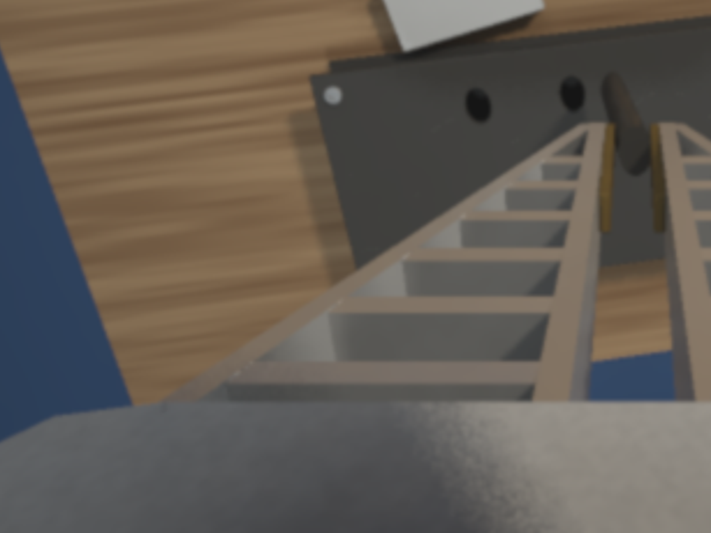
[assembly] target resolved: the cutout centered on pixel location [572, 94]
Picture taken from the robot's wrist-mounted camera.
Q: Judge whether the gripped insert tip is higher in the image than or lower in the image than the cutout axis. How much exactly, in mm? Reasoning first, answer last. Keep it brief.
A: Leading end at (613, 90), cutout at (572, 94)
Gap along the axis ≈ 15.4 mm
Pushed straight in, it lands at (608, 77)
Its miss has a component of 16.6 px toward the top of the picture
Scale that way ≈ 3.57 px/mm
Offset = 16.6 / 3.57 = 4.6 mm
Answer: 4.6 mm higher
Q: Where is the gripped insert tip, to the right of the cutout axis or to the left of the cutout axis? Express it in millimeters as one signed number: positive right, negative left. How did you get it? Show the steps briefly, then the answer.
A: Leading end at (613, 90), cutout at (572, 94)
Gap along the axis ≈ 15.4 mm
Pushed straight in, it lands at (608, 77)
Its miss has a component of 36.6 px right
Scale that way ≈ 3.65 px/mm
Offset = 36.6 / 3.65 = 10.0 mm
Answer: 10.0
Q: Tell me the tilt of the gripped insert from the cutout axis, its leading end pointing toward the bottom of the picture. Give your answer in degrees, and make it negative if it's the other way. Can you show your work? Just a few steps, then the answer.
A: Leading end at (613, 90)
50 mm back along its center line: (631, 140)
If it were straight, that would be at (632, 151)
The difference has a component of 11.2 px toward the top of the picture
At about 4.95 px/mm, that's 11.2 / 4.95 = 2.3 mm
Its back end leans asin(2.3 / 50) = 3° that way, so its leading end points toward the bottom of the picture
Answer: 3
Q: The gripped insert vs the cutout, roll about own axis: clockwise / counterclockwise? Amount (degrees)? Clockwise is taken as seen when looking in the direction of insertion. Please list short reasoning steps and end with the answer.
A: Across its leading end, its midline runs from (601, 90) to (625, 90)
Matched to the cutout, that would run from (601, 92) to (625, 89)
So it's rolled about 6° clockwise
Answer: 6 degrees clockwise
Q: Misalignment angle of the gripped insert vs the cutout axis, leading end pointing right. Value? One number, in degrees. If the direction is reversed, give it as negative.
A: 0
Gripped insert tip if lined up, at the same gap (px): (574, 109)
